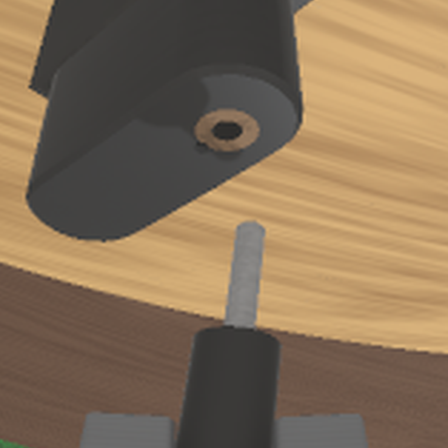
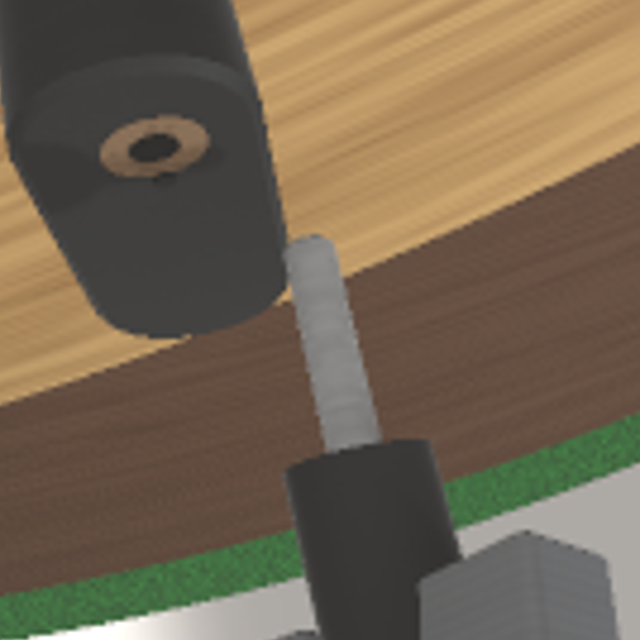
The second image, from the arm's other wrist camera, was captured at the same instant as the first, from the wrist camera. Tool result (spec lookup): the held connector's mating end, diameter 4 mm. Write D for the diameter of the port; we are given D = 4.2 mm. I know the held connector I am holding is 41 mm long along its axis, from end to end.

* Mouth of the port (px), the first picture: (227, 130)
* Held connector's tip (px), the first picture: (251, 226)
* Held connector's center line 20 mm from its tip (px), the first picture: (235, 358)
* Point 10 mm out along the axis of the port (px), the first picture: (227, 190)
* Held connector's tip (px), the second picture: (307, 242)
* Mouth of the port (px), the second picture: (154, 148)
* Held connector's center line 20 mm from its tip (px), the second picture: (363, 486)
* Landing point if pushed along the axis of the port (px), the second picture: (279, 150)
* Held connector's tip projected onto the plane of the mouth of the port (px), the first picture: (249, 176)
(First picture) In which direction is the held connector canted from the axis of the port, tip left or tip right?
Right
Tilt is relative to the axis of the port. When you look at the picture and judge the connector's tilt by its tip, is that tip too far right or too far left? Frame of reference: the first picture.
The tip is too far right.
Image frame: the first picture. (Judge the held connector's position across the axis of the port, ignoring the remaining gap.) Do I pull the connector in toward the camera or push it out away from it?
Pull it in toward the camera, 10.4 mm.
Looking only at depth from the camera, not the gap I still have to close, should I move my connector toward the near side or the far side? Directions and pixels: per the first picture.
Toward the near side.
